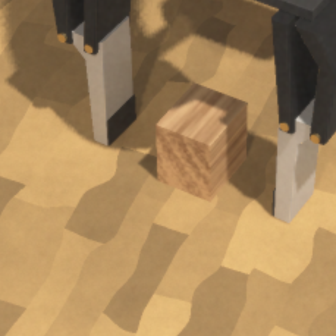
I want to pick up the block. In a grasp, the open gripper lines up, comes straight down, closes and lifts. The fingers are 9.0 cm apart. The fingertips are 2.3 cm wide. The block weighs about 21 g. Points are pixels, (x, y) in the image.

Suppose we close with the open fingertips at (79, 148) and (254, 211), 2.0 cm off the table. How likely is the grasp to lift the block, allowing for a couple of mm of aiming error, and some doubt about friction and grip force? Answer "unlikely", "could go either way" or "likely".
unlikely
